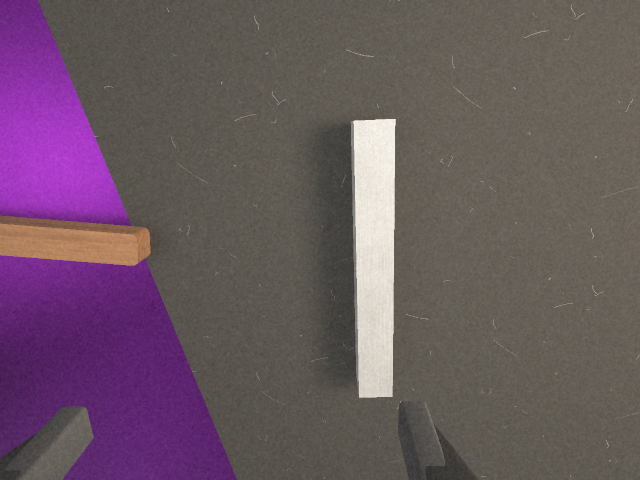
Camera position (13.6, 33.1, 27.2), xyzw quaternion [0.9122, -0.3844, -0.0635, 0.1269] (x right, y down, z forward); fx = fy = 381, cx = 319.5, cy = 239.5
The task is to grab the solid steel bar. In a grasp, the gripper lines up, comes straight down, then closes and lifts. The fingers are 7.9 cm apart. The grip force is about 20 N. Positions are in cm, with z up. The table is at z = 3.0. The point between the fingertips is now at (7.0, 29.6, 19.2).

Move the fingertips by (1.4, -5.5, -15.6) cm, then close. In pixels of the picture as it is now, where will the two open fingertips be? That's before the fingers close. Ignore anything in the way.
(309, 285) and (428, 282)

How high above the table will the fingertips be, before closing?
0.5 cm

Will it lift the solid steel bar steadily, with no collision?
Yes.

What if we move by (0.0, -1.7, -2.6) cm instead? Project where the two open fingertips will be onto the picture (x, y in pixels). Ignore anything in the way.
(179, 395) and (418, 391)

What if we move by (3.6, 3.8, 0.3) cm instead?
(29, 229) and (403, 219)
